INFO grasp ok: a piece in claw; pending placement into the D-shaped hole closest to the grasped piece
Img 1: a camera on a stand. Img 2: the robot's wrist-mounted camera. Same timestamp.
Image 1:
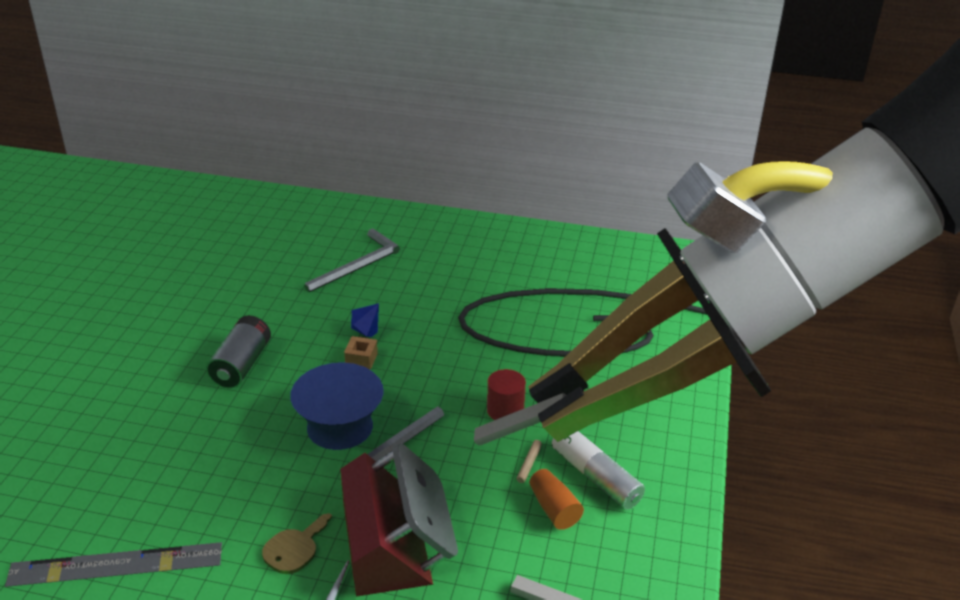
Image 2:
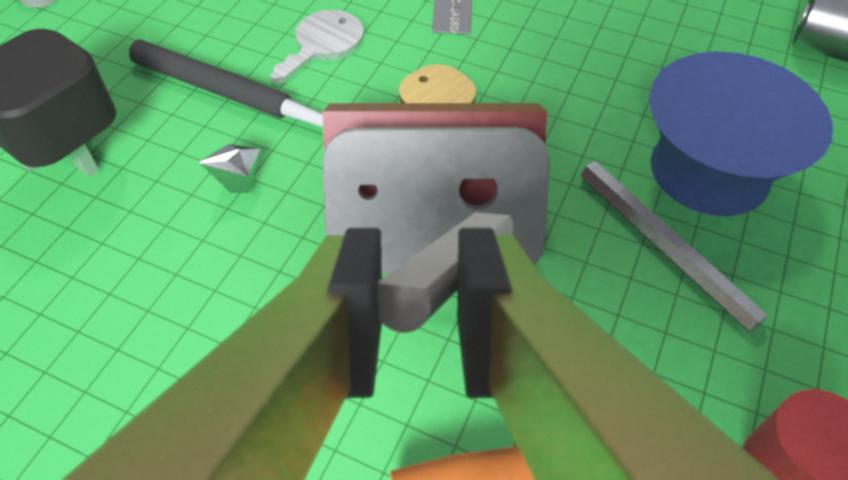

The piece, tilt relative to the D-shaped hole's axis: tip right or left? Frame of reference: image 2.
Right

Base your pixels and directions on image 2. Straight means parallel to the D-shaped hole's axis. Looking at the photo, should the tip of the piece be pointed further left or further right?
It should be pointed further left.

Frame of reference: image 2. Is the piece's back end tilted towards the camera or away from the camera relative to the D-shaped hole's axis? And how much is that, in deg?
Towards, 11°

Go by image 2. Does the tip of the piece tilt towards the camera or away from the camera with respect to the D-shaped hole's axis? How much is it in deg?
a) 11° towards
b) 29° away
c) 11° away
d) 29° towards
c

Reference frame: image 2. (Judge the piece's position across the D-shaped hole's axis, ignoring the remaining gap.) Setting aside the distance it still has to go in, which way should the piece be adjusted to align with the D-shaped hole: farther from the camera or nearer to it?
Farther

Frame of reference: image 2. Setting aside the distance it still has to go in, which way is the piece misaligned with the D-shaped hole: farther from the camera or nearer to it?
Nearer
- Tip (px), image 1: (477, 436)
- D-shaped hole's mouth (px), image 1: (420, 478)
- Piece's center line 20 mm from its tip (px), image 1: (505, 425)
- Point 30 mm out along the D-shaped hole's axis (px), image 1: (462, 450)
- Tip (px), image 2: (491, 225)
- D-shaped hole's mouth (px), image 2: (478, 190)
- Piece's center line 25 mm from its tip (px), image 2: (462, 250)
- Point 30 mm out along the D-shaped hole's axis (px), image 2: (487, 220)
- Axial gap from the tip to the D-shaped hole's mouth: 42.7 mm
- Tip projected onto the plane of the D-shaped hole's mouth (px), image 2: (478, 181)
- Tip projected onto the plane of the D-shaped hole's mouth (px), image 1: (417, 476)
